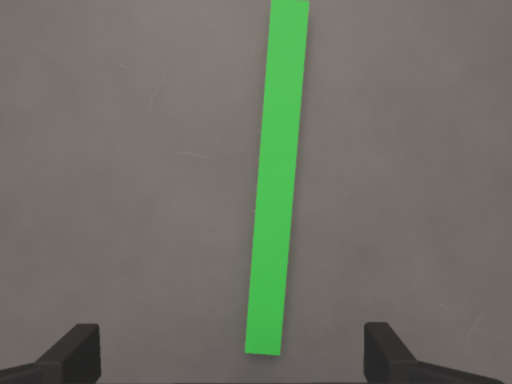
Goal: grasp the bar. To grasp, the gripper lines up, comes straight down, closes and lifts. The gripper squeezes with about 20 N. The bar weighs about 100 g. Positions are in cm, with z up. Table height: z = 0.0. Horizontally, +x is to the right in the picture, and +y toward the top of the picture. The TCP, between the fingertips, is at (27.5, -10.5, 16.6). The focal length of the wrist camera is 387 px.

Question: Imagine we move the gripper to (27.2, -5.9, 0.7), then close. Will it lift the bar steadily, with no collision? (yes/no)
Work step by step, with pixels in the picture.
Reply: Open fingertips: (181, 186) and (303, 185)
Their height above the table: 0.7 cm
Way in: clear.
The fingers overlap it by 1.0 cm from their tips.
Width at the pads: 2.6 cm
Once gripped, the pads press on it head-on.
Weight: about 100 g
Center of mass: (275, 183), 0.2 cm horizontally from the middle of where it's gripped
The pads can hold that.
Answer: yes
